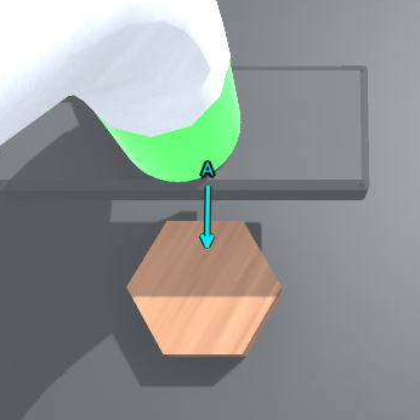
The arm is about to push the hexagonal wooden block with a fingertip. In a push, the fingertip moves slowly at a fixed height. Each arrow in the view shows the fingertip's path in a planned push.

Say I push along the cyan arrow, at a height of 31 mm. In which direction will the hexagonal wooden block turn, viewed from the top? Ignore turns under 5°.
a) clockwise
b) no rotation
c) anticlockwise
b
